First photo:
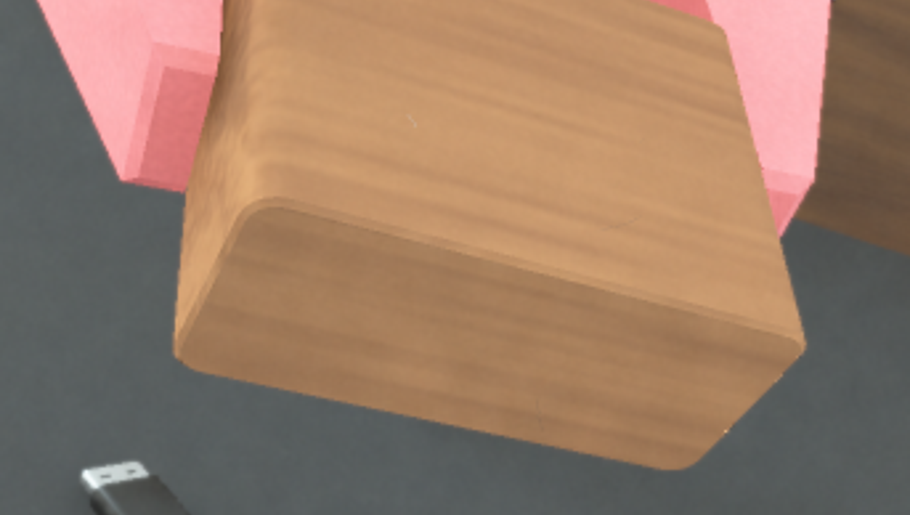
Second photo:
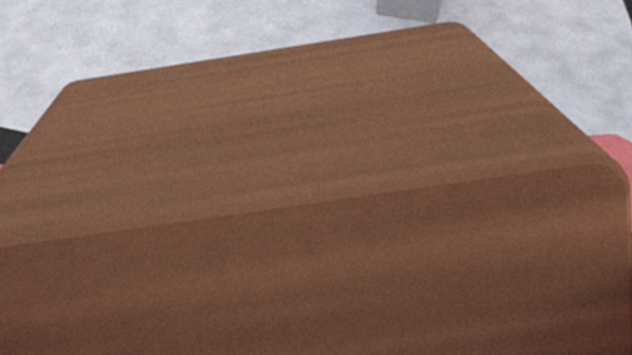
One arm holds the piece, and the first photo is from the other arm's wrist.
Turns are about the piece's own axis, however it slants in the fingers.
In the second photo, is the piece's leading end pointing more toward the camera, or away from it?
away

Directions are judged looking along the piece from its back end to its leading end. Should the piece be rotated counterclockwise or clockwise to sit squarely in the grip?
clockwise
